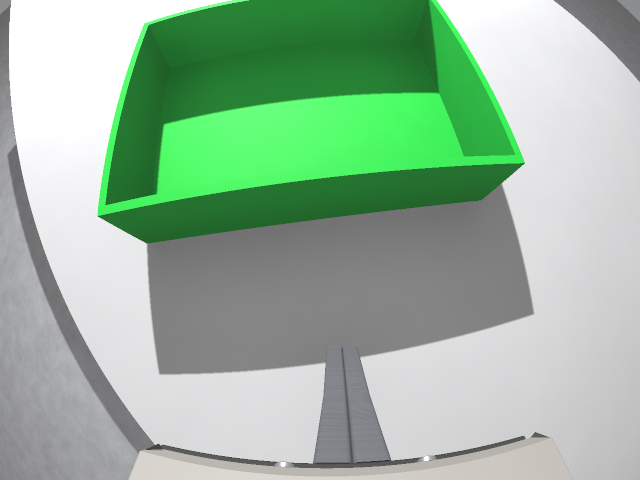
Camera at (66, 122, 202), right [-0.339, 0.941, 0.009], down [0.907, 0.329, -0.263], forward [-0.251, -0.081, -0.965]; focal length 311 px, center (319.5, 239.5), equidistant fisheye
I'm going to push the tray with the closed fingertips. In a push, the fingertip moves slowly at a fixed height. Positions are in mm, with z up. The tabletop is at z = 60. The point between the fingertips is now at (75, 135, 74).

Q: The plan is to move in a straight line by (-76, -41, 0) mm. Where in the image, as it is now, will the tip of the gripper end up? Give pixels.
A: (312, 161)

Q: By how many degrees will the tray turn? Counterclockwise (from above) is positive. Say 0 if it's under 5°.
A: 0
